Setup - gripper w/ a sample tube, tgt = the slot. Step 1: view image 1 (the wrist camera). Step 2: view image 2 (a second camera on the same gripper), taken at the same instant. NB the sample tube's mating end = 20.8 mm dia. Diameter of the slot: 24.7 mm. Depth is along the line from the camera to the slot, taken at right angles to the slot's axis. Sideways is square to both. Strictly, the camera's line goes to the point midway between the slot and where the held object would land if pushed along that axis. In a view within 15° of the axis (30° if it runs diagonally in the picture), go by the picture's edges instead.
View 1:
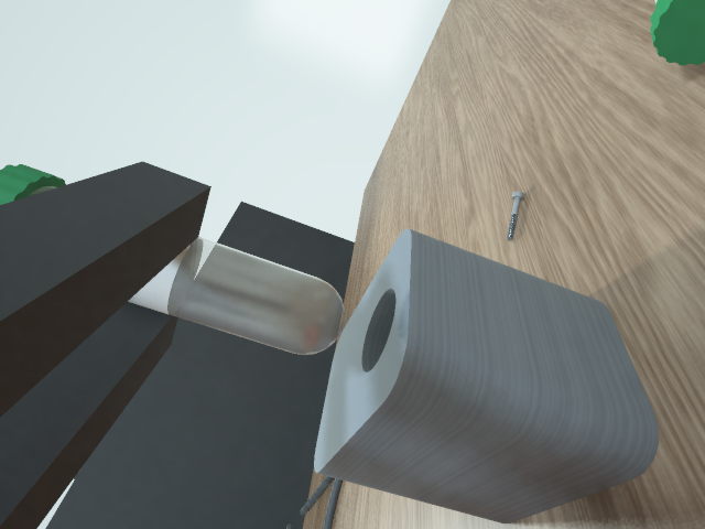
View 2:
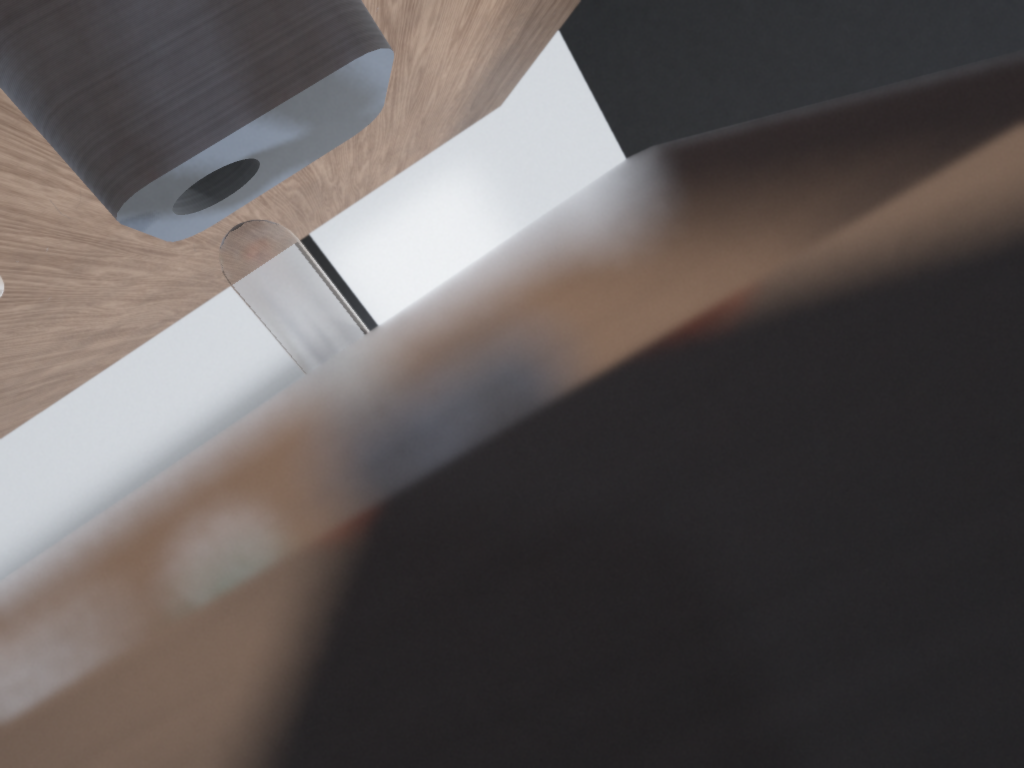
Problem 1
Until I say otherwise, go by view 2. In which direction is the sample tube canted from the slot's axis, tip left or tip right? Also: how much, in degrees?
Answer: 0.0°
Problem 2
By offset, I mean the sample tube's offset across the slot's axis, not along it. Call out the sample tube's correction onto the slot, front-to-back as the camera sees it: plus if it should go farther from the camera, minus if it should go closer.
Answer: +4.8 mm
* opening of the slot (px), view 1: [377, 329]
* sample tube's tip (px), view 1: [341, 326]
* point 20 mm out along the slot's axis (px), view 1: [311, 307]
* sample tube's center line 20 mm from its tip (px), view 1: [270, 303]
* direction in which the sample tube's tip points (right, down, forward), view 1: [0.93, 0.33, 0.15]
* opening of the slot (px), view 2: [217, 187]
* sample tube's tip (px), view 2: [236, 226]
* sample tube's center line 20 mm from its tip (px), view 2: [290, 293]
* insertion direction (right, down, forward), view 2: [-0.54, -0.78, -0.30]
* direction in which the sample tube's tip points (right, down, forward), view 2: [-0.54, -0.78, -0.30]
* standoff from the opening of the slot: 0.0110 m
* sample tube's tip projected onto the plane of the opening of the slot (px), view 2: [205, 187]
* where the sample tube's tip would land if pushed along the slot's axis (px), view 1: [379, 339]
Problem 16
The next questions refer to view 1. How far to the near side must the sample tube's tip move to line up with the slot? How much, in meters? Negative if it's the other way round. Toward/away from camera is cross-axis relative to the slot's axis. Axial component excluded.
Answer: -0.0048
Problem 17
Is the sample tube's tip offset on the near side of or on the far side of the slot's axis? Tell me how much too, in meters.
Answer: near side, 0.0048 m
